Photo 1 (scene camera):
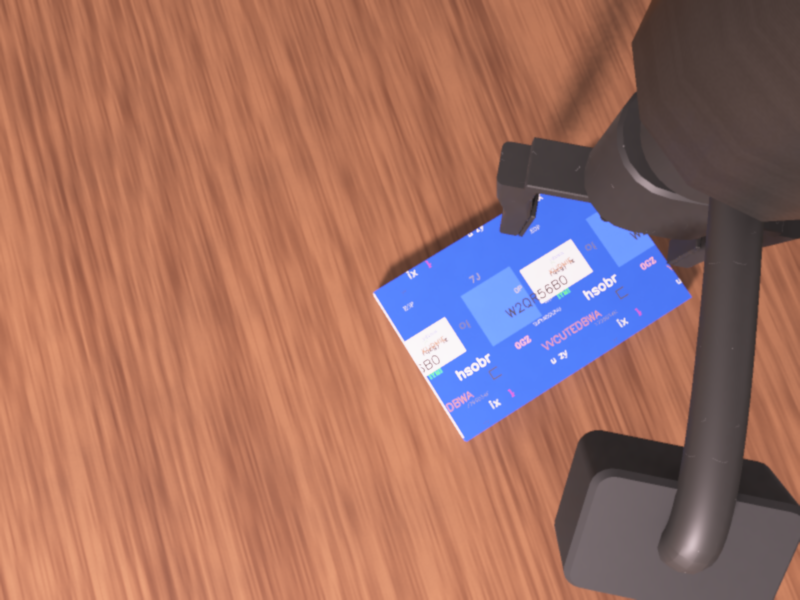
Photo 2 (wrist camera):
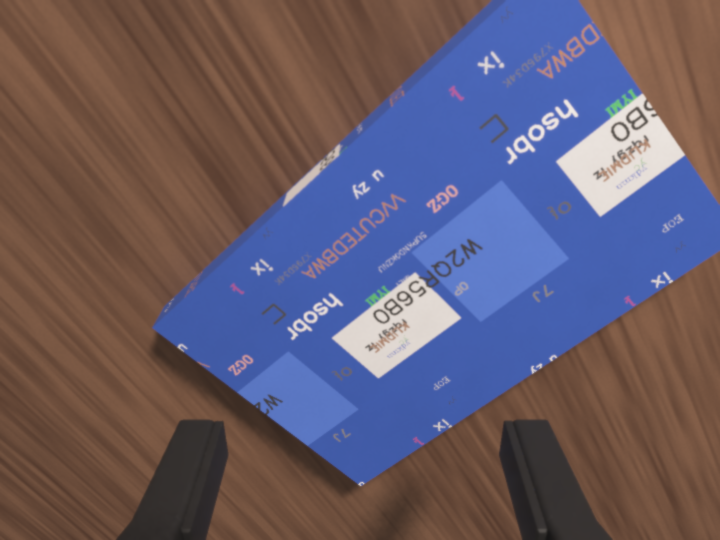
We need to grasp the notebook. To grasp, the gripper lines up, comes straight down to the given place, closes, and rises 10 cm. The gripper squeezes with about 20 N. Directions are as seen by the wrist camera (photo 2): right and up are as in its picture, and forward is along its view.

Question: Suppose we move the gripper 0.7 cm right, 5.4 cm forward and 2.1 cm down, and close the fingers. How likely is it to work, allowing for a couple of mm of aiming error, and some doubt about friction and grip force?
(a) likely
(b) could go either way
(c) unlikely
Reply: c

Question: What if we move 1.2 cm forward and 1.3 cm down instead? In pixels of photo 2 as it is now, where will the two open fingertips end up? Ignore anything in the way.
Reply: (235, 470) and (490, 470)

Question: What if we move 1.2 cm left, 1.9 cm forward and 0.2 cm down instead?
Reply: (201, 425) and (445, 425)
